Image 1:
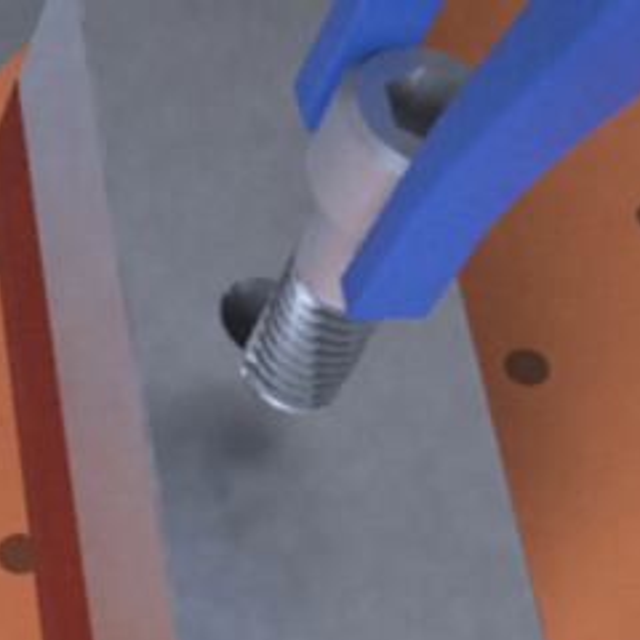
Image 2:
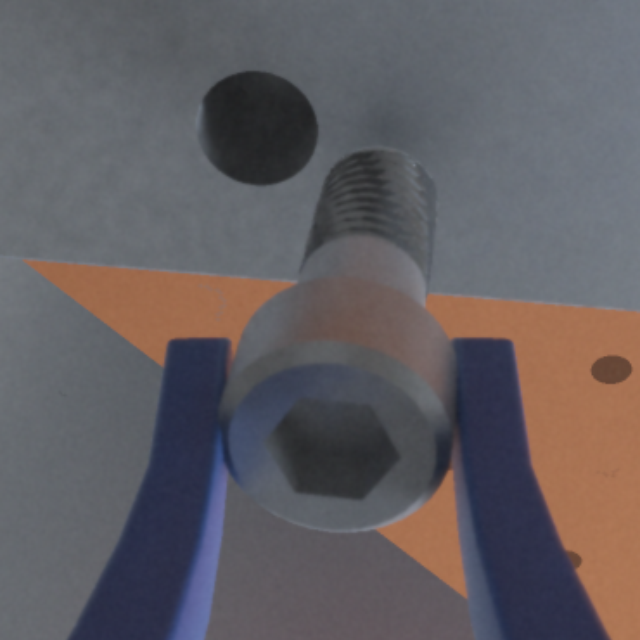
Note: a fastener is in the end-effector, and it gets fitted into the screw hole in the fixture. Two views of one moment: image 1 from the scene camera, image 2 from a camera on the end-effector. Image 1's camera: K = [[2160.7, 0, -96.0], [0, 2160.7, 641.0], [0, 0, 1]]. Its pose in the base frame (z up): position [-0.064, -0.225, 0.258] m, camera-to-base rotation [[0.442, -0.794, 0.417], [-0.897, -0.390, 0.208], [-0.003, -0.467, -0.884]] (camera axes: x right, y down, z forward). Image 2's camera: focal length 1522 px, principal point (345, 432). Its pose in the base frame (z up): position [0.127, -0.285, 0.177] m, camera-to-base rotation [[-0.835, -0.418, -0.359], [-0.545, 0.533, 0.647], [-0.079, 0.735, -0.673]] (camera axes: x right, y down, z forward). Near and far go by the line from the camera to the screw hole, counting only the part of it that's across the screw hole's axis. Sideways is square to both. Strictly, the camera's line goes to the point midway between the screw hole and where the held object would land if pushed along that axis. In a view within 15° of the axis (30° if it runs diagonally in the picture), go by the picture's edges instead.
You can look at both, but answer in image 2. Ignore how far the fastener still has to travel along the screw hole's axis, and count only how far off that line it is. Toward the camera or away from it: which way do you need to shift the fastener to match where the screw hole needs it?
Toward
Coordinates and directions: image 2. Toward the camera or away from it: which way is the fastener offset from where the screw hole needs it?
Away
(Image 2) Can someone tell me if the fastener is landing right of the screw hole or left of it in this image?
It's landing right of it.
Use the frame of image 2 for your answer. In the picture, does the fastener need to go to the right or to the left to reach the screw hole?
It needs to go to the left.
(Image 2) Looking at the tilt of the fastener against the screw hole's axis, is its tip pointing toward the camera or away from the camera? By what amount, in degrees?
Toward, 2°
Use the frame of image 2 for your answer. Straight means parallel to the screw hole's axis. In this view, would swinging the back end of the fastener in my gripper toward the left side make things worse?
Yes
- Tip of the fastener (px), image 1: (290, 373)
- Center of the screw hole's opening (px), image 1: (270, 320)
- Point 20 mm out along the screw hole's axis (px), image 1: (335, 212)
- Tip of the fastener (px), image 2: (379, 198)
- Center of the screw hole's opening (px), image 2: (257, 129)
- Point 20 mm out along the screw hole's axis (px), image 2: (231, 217)
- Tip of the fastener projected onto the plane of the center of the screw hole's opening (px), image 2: (383, 165)
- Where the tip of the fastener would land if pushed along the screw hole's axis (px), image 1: (265, 411)
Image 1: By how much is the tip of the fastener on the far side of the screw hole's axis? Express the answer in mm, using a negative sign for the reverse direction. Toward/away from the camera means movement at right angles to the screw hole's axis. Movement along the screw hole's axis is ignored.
-12.5
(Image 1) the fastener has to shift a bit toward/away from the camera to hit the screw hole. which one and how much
away, 12.5 mm
